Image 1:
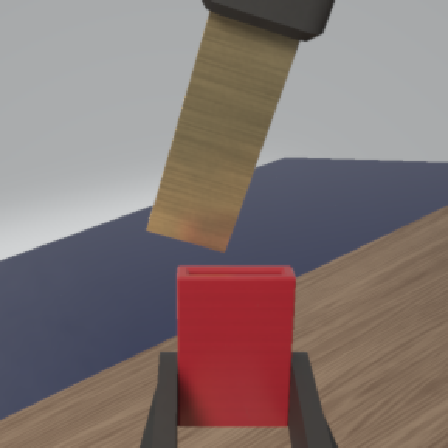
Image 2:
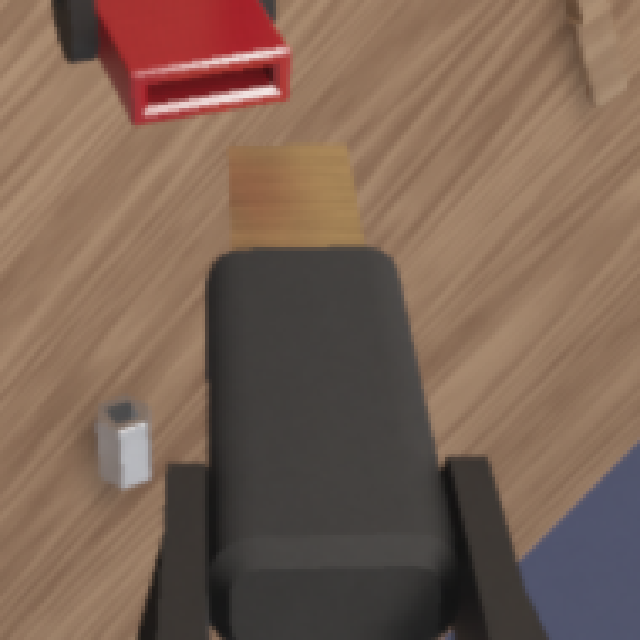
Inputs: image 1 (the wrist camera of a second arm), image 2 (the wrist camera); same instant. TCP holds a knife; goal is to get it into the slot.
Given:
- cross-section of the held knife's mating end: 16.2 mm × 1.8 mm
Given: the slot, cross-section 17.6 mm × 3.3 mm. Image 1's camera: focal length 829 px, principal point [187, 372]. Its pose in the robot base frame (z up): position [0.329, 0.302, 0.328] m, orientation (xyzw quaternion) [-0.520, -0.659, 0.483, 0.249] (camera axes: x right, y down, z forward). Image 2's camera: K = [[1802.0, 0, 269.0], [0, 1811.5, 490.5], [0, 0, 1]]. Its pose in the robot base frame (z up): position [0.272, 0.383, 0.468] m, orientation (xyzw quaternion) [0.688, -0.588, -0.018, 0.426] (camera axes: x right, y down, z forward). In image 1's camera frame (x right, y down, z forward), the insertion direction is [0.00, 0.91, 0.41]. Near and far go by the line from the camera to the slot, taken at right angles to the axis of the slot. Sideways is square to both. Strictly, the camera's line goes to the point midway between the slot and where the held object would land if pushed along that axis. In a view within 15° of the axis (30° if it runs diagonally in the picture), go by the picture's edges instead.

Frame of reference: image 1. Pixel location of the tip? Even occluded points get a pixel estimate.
[185, 240]
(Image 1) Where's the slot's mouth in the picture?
[235, 271]
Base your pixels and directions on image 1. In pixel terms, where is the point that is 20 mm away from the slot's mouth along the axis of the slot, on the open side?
[238, 164]
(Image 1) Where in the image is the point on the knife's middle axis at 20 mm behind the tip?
[216, 146]
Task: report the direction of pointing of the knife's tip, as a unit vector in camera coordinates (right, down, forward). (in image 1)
[-0.28, 0.78, 0.56]
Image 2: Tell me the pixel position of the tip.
[287, 147]
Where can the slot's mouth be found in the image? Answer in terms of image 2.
[212, 88]
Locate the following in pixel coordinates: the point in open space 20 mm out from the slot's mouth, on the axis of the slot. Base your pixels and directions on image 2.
[258, 169]
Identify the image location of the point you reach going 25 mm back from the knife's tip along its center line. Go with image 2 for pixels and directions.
[295, 224]
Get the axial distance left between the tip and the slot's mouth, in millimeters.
3.6
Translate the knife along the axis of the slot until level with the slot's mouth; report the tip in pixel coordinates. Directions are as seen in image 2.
[278, 134]
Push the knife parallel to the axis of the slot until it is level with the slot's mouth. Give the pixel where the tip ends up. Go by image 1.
[185, 257]
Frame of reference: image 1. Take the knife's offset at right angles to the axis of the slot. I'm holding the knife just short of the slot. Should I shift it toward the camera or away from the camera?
I should shift it toward the camera.
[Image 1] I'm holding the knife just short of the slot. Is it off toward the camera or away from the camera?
It's off away from the camera.
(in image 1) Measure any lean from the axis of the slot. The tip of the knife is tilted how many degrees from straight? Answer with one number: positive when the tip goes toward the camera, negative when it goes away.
-11°
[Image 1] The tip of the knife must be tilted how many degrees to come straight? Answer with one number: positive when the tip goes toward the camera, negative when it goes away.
+11°
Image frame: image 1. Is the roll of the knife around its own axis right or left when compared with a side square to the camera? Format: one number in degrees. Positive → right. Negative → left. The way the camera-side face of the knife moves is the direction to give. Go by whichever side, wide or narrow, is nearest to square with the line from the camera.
5
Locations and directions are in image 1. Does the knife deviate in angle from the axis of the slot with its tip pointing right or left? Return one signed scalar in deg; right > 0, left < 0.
-17
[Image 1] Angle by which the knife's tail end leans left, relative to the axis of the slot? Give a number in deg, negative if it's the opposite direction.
-17
